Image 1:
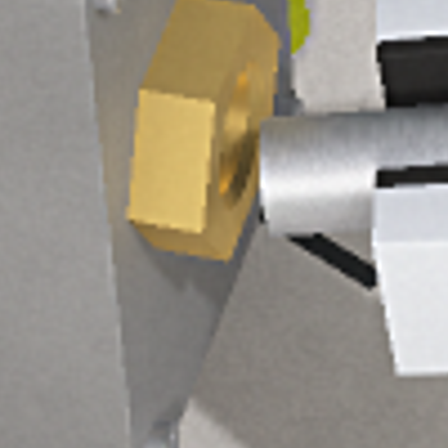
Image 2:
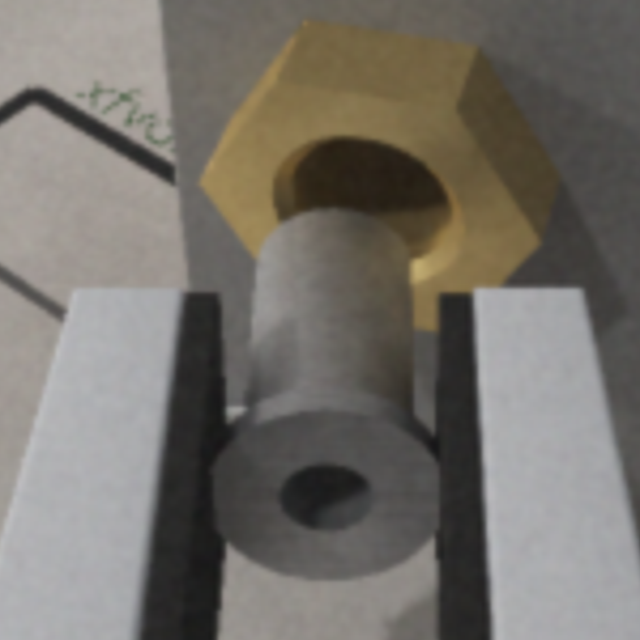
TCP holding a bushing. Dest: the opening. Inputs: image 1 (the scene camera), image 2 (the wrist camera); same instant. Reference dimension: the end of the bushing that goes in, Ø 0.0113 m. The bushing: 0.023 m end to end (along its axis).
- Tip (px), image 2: (334, 269)
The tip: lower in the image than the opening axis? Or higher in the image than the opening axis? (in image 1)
Lower
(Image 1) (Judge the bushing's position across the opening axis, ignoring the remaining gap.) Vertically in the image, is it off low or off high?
Low
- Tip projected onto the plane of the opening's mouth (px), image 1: (238, 172)
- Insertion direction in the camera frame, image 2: [0.26, -0.59, 0.77]
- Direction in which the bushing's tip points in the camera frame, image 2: [0.00, -0.53, 0.85]
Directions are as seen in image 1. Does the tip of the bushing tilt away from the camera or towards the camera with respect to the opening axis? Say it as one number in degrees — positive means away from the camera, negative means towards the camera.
-6
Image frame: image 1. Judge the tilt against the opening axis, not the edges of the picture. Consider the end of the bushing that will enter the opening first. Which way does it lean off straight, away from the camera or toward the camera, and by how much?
Toward the camera, 6°
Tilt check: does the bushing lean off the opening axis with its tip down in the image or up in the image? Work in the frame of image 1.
Down
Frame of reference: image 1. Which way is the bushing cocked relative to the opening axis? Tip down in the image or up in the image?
Down
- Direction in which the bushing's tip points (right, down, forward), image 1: [-0.99, 0.08, 0.08]
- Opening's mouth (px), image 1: (241, 134)
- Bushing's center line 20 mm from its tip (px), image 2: (327, 469)
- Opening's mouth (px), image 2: (367, 212)
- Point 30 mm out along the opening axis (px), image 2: (236, 537)
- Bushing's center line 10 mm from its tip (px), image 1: (372, 169)
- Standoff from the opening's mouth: 2.9 mm
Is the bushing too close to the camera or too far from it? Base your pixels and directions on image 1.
Too far
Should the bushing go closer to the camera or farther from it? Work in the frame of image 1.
Closer
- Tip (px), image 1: (267, 177)
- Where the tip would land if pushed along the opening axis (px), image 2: (345, 243)
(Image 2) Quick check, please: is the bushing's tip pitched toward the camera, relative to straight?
No
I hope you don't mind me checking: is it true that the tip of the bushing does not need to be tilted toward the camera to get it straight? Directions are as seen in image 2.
No
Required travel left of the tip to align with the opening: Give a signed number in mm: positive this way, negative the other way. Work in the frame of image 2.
-0.6
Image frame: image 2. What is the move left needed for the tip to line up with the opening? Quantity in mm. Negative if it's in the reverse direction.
-0.6
